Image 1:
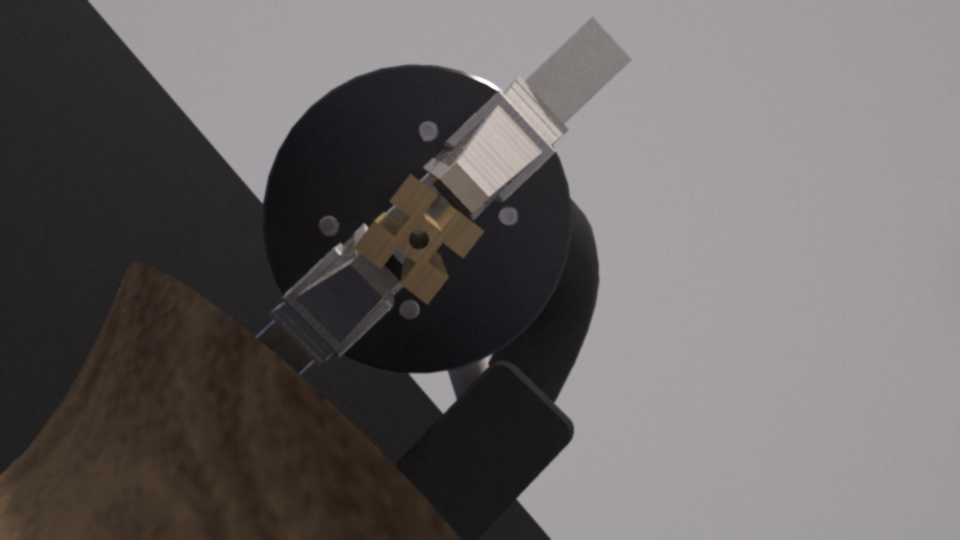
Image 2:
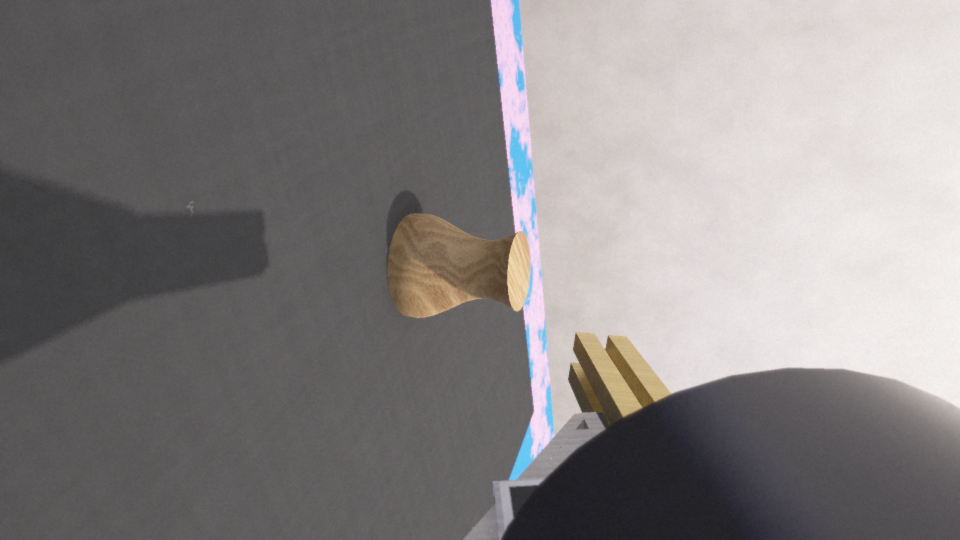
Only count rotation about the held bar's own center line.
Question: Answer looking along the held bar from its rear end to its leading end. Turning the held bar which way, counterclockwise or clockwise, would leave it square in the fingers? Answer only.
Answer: counterclockwise

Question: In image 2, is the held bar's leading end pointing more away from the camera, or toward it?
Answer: away

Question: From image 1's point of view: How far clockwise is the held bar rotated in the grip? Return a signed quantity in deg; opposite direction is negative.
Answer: -8.8

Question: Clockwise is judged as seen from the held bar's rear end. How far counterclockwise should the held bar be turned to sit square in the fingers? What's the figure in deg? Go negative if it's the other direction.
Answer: 8.8
